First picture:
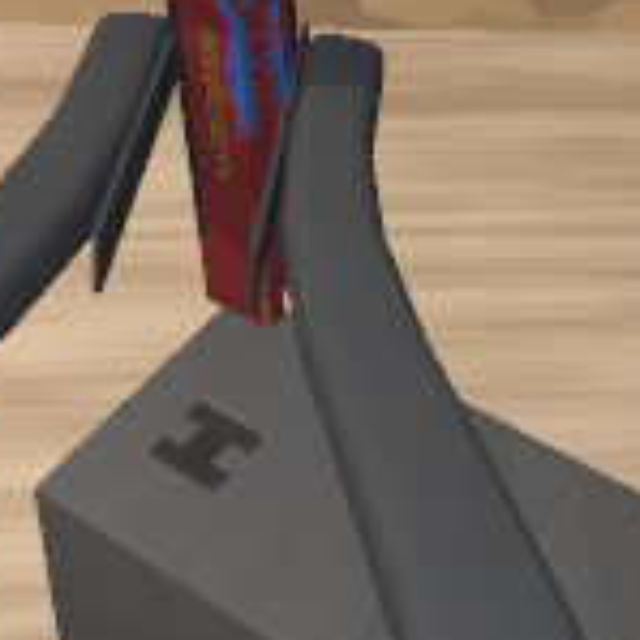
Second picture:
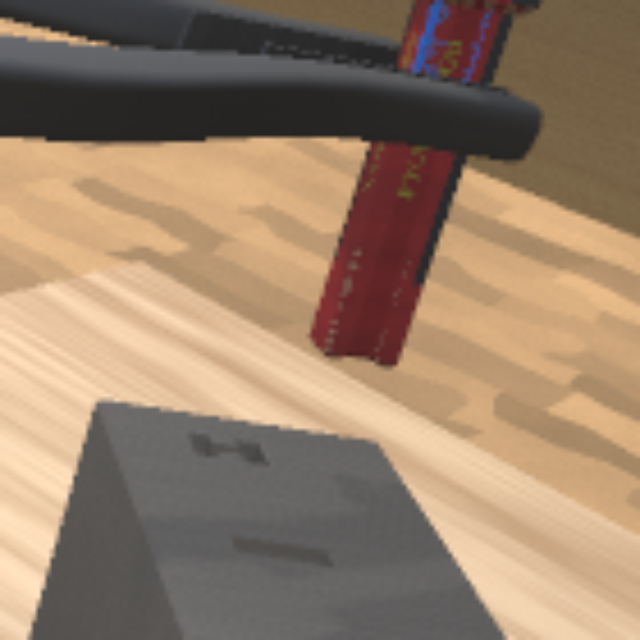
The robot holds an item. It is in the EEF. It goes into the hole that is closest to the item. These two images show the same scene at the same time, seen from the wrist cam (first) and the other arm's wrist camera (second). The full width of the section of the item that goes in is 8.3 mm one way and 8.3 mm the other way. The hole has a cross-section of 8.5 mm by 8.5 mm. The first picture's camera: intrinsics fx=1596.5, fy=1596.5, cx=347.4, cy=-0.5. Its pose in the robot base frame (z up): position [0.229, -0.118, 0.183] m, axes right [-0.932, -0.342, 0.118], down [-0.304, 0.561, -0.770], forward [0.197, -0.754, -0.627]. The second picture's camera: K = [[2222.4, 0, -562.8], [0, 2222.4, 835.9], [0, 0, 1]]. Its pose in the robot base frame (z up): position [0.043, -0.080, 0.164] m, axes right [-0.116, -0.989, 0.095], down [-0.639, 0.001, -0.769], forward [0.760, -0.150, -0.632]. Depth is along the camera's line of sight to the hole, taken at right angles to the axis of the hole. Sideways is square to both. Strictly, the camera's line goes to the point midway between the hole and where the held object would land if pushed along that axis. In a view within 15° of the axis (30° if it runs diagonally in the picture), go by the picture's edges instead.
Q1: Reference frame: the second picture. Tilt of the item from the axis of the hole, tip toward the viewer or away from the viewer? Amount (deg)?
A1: Toward, 5 degrees
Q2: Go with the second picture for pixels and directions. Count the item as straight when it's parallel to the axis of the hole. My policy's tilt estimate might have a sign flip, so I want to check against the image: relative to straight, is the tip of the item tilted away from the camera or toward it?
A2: The tip is tilted toward the camera.
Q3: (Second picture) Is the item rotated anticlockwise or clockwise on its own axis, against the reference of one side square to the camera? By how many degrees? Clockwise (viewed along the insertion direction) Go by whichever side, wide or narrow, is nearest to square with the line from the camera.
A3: Hard to tell from this view: somewhere between 9 degrees anticlockwise and 38 degrees anticlockwise. I'd look again from closer, or from another side.
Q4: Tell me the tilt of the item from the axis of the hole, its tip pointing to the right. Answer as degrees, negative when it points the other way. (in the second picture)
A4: 1
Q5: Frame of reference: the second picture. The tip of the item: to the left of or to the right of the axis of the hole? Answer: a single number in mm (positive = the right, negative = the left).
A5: 9.7
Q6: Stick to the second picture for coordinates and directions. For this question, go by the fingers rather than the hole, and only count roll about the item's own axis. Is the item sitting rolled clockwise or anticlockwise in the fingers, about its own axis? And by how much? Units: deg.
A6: Clockwise, 31 degrees
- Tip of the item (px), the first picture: (264, 295)
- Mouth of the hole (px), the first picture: (207, 441)
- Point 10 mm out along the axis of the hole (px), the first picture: (203, 375)
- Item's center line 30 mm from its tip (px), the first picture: (236, 51)
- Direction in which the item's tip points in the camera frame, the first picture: [0.06, 0.85, 0.52]
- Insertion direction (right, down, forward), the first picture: [0.00, 0.82, 0.57]
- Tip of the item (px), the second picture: (350, 355)
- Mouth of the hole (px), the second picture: (229, 446)
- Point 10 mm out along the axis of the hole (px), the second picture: (255, 365)
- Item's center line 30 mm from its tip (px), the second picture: (438, 84)
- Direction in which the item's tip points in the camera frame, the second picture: [-0.14, 0.88, 0.45]
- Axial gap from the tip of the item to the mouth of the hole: 12.9 mm
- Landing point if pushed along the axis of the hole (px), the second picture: (315, 460)
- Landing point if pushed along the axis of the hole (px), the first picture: (267, 381)
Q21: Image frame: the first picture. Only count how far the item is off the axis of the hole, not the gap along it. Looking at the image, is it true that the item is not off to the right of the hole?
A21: No
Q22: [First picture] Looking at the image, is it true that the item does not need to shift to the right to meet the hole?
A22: Yes
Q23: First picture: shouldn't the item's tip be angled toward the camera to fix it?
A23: no
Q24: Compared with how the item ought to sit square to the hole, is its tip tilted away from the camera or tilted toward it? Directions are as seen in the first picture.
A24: Toward it
